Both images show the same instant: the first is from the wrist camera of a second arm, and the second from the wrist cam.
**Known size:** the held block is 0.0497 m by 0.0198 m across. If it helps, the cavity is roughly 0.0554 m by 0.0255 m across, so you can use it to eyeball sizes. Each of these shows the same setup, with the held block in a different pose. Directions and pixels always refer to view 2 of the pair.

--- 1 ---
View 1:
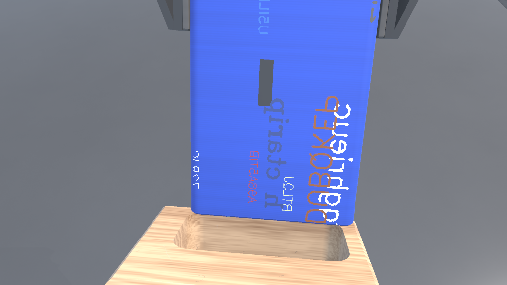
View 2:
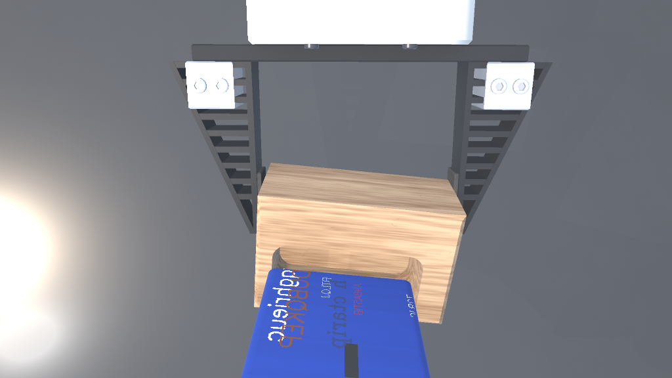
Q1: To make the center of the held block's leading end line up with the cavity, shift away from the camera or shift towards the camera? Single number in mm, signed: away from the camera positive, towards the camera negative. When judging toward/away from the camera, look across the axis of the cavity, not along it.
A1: 0

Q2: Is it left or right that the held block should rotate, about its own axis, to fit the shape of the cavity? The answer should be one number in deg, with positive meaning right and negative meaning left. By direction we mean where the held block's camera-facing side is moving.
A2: 0

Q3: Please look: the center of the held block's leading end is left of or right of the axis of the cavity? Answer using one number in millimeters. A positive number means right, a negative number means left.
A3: -3

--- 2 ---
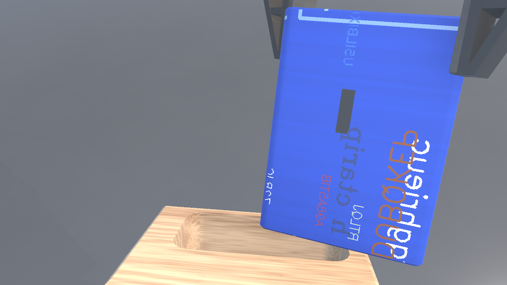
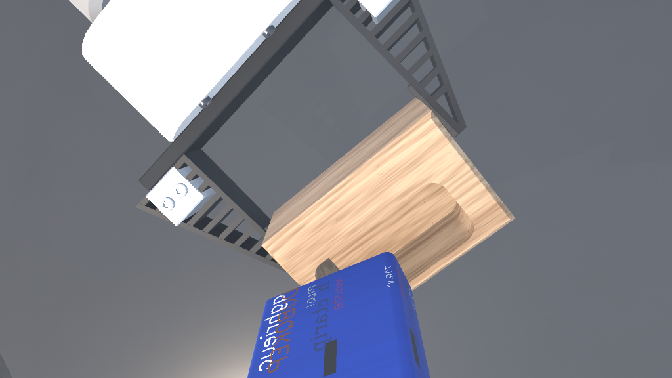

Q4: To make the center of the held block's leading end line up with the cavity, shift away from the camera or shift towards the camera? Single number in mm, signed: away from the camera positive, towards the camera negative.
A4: -14

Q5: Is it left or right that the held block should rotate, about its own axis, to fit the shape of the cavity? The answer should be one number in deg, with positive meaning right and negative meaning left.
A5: -14

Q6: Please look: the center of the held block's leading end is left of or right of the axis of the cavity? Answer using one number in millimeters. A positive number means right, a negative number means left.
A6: -21

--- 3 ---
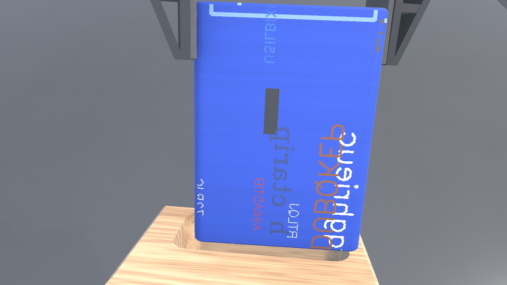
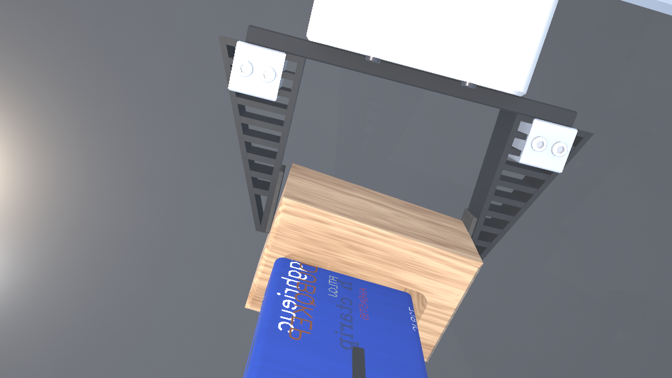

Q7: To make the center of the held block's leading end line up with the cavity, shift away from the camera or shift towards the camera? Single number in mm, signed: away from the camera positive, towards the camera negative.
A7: 4

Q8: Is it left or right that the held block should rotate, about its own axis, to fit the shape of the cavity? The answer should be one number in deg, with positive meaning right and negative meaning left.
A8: 2

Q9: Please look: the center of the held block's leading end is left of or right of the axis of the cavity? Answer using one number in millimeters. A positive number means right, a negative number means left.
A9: -3

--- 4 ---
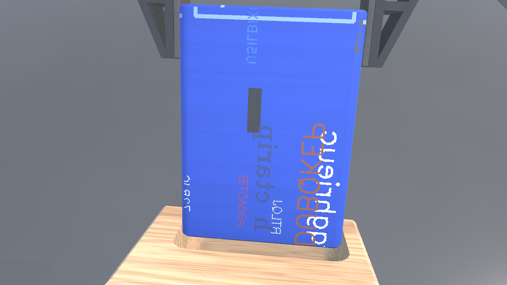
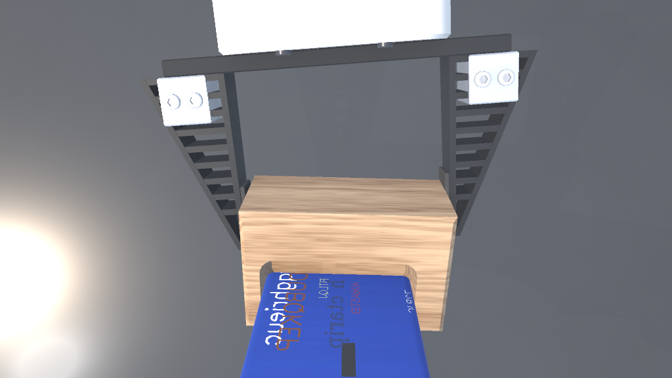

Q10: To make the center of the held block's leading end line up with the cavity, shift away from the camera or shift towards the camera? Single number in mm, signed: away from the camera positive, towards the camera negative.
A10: 0

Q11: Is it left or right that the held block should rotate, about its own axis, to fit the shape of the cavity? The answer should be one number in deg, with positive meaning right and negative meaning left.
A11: 0

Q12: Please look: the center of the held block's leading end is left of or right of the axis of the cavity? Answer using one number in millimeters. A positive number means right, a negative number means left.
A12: 0

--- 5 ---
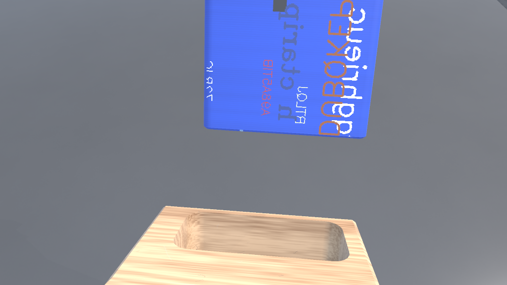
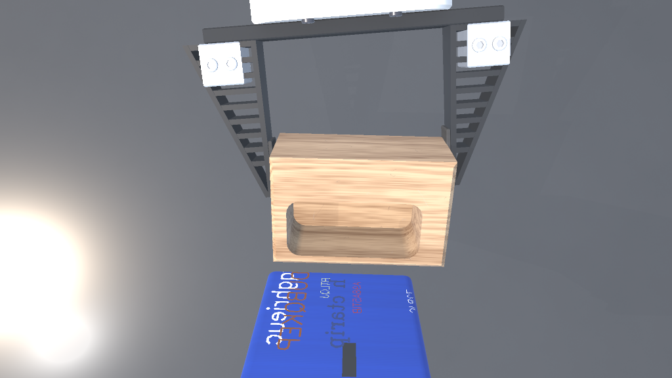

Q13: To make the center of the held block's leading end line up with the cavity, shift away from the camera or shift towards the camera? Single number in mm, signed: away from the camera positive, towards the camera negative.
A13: -7

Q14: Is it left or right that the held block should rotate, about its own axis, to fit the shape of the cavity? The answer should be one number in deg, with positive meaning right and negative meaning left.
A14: 0

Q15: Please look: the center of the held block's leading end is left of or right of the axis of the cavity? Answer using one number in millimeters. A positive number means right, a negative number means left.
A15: -5

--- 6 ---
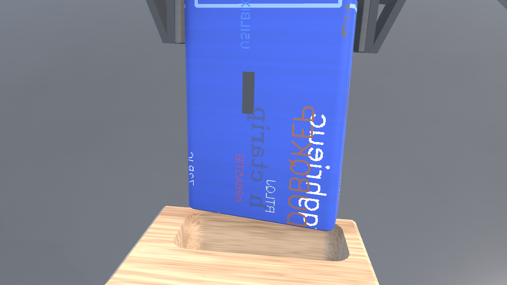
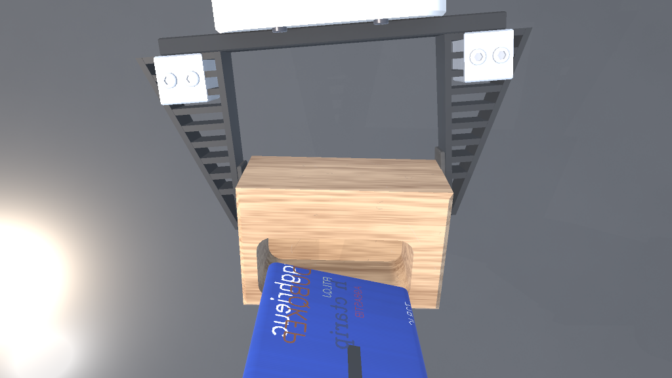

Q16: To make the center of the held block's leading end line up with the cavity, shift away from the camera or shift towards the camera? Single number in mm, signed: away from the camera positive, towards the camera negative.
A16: -7

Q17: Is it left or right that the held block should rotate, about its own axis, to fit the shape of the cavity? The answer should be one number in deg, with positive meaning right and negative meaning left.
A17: -12
